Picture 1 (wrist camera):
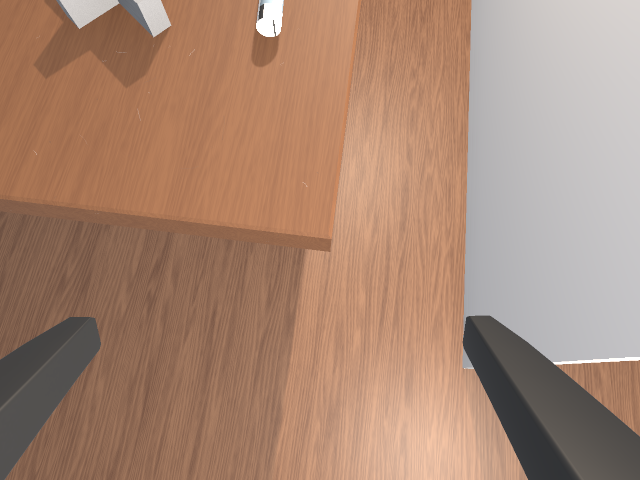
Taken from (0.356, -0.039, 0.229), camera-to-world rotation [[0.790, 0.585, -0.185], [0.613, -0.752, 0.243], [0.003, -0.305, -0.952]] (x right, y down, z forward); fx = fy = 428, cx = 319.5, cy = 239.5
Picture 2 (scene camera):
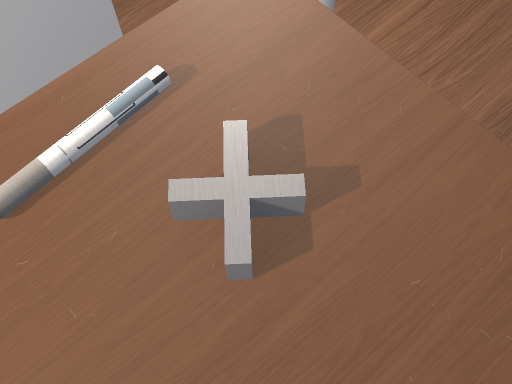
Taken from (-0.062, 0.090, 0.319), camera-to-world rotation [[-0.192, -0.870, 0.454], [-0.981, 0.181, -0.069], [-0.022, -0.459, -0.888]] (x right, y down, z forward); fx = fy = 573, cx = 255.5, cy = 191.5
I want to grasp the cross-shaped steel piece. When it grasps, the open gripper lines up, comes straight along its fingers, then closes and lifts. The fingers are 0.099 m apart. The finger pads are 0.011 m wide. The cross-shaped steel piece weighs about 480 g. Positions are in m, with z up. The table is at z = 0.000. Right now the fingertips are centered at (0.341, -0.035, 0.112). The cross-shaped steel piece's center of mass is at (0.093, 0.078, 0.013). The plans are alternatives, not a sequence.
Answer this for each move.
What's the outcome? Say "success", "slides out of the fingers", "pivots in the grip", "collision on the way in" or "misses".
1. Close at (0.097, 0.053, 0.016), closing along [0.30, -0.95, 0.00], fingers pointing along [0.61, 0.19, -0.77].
success
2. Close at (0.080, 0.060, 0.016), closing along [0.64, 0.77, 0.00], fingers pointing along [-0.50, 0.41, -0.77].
success
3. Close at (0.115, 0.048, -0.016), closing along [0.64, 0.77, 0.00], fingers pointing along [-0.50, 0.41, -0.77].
collision on the way in
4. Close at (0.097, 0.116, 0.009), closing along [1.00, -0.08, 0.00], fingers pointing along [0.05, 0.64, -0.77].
success
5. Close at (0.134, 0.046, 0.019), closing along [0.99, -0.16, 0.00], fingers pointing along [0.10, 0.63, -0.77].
collision on the way in
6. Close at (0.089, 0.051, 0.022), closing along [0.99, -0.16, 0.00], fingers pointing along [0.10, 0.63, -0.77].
success
